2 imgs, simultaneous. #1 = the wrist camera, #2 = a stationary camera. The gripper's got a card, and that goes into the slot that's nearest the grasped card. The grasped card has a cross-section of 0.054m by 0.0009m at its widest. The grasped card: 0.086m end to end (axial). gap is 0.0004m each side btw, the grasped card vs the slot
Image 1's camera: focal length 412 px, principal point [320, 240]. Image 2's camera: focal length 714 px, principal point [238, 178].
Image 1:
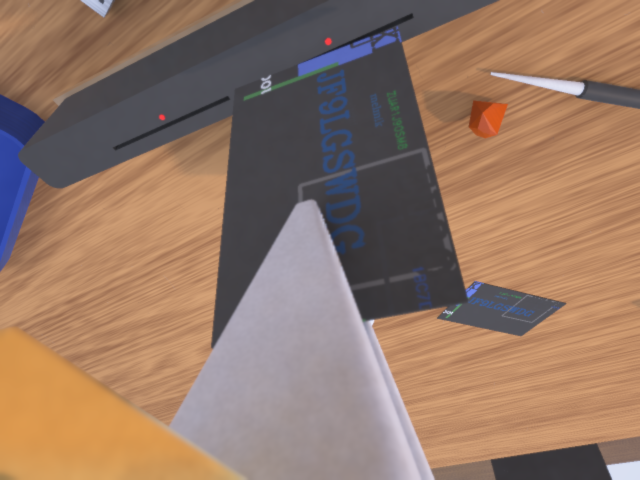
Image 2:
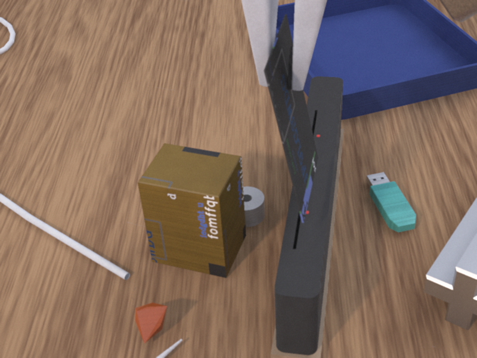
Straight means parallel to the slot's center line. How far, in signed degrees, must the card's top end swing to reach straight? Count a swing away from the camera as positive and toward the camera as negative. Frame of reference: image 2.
-3.0°
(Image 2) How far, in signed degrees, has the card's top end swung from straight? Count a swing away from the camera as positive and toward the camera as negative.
+3.0°
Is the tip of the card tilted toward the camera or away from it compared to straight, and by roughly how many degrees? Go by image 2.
Toward the camera, 3.0°
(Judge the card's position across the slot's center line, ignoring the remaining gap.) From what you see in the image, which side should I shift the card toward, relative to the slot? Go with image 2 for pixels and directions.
The left
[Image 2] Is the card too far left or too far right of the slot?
right
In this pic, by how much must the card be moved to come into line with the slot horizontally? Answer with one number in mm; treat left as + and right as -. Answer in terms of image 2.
+5.3 mm
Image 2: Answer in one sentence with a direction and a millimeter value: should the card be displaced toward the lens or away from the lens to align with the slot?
It should be displaced 4.7 mm toward the lens.
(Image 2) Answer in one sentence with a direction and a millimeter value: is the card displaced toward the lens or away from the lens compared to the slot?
It is displaced 4.7 mm away from the lens.
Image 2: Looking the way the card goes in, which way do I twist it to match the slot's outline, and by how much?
Counterclockwise, 2.4°
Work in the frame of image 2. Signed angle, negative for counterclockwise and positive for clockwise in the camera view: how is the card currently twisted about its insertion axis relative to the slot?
2.4°
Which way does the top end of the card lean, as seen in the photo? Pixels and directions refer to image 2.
Left
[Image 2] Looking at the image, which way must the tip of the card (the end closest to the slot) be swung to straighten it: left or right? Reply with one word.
left
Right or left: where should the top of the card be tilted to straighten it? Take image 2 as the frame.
right
